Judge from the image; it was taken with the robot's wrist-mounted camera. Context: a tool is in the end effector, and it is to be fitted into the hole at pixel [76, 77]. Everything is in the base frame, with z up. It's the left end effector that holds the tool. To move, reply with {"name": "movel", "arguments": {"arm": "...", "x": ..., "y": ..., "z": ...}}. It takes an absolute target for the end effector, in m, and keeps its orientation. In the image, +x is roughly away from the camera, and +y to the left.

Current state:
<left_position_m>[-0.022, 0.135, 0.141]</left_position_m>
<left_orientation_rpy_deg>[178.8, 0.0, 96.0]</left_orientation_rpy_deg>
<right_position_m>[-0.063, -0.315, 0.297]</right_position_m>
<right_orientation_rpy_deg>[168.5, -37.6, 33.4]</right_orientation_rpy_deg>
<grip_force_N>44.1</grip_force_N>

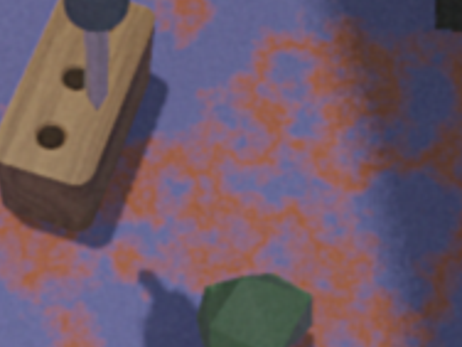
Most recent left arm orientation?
[178.8, 0.0, 96.0]
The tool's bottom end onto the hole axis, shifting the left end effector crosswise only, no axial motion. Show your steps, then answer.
Now at [-0.022, 0.135, 0.141]
Move by [0.034, 0.009, 0.000]
x: -0.022 + 0.034 = 0.012
y: 0.135 + 0.009 = 0.144
z: 0.141 + 0.000 = 0.141
Final answer: {"name": "movel", "arguments": {"arm": "left", "x": 0.012, "y": 0.144, "z": 0.141}}
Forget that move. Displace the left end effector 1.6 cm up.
{"name": "movel", "arguments": {"arm": "left", "x": -0.022, "y": 0.135, "z": 0.157}}
